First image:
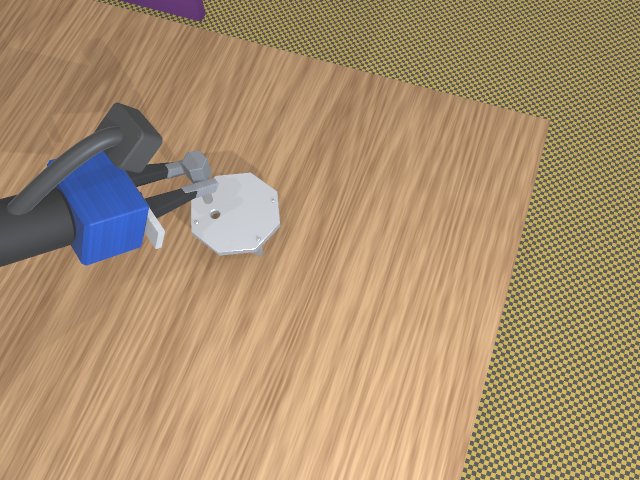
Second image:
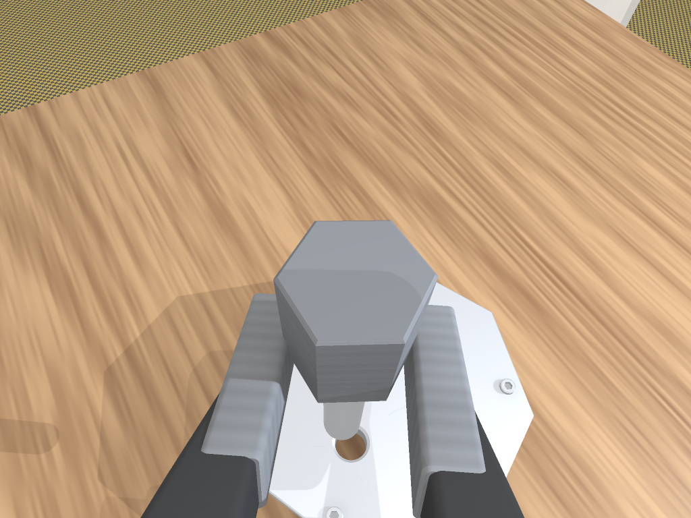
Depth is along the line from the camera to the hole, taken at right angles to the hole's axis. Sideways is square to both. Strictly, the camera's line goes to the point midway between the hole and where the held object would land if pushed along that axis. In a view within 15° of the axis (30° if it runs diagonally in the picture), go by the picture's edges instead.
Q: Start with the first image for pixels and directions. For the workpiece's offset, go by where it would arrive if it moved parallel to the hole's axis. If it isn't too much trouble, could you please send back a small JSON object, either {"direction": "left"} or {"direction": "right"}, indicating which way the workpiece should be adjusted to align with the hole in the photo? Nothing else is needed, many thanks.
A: {"direction": "right"}
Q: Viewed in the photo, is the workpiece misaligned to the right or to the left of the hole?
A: Left
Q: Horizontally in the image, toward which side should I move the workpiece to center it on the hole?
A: The right.
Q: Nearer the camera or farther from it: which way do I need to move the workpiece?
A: Nearer the camera.
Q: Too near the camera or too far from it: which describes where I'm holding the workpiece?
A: Too far from it.
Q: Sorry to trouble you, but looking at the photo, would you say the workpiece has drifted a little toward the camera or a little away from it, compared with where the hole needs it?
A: away
